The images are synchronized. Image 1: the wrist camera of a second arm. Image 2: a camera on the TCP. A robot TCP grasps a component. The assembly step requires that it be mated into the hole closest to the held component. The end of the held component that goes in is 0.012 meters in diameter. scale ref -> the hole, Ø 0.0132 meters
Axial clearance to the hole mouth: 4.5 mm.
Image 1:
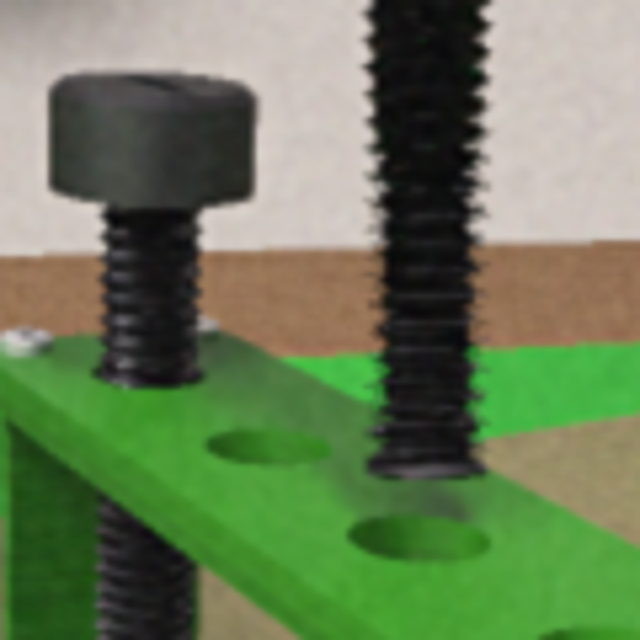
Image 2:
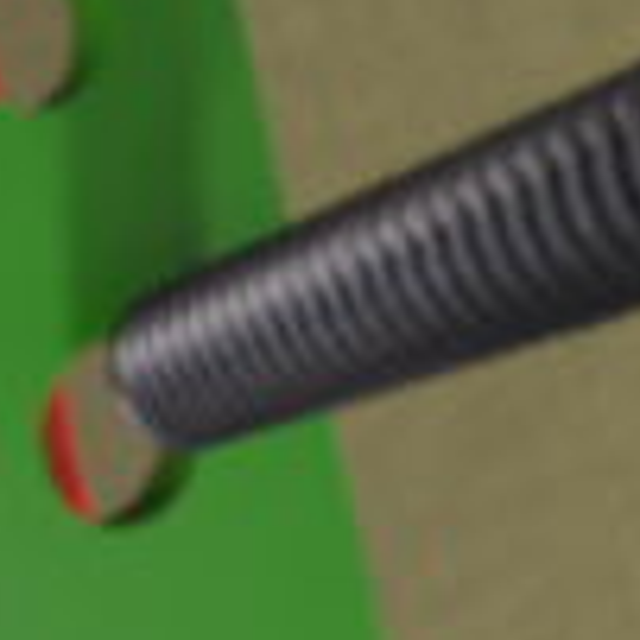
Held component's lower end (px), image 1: (426, 475)
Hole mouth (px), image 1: (418, 538)
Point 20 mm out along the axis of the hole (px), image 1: (433, 321)
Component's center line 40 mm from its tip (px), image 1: (427, 25)
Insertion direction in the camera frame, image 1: [-0.05, 0.92, 0.38]
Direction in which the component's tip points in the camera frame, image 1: [0.01, 0.99, 0.17]
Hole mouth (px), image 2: (121, 434)
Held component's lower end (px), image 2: (175, 370)
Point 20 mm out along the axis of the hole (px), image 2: (283, 452)
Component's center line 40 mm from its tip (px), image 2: (560, 219)
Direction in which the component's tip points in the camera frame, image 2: [-0.47, 0.34, 0.81]
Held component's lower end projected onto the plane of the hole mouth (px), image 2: (142, 368)
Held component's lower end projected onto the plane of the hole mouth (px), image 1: (423, 521)
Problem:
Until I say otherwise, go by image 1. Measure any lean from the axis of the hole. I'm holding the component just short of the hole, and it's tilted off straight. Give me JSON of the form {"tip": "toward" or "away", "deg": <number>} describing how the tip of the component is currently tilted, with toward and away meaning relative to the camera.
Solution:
{"tip": "toward", "deg": 12}
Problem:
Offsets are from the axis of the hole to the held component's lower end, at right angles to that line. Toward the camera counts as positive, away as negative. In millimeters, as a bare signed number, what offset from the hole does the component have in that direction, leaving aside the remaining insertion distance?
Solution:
-5
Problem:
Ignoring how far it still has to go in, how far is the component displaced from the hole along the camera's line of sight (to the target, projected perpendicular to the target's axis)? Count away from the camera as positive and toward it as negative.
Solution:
+5 mm
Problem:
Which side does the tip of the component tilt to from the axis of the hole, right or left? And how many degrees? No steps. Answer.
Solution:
Right, 4 degrees
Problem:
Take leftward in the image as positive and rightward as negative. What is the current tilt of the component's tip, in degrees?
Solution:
-4°
